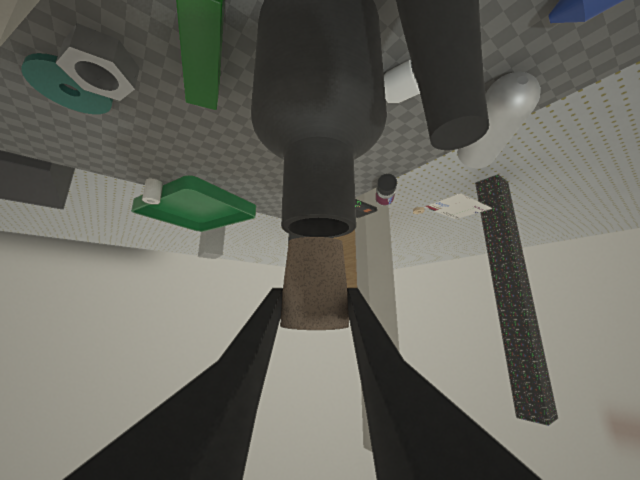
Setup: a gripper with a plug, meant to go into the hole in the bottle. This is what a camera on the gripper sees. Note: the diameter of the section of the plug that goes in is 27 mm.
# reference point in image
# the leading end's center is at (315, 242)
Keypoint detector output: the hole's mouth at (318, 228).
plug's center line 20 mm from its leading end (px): (315, 288)
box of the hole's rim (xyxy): [288, 217, 349, 237]
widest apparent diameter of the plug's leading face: 54 px
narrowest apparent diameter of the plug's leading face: 10 px
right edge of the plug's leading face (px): (342, 242)
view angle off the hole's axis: 72°
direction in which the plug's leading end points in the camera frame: [0.01, -0.98, 0.20]
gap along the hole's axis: 7.4 mm
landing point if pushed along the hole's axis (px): (315, 226)
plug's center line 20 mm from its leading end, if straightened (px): (315, 288)
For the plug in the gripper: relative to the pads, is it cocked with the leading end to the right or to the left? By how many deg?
0°
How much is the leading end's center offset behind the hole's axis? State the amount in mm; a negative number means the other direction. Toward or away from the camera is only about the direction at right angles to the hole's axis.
-2.6
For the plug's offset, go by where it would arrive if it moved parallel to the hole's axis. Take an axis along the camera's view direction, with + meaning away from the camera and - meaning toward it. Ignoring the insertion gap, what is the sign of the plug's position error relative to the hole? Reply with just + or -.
-
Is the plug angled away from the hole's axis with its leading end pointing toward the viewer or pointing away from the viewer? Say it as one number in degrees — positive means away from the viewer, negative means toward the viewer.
-5
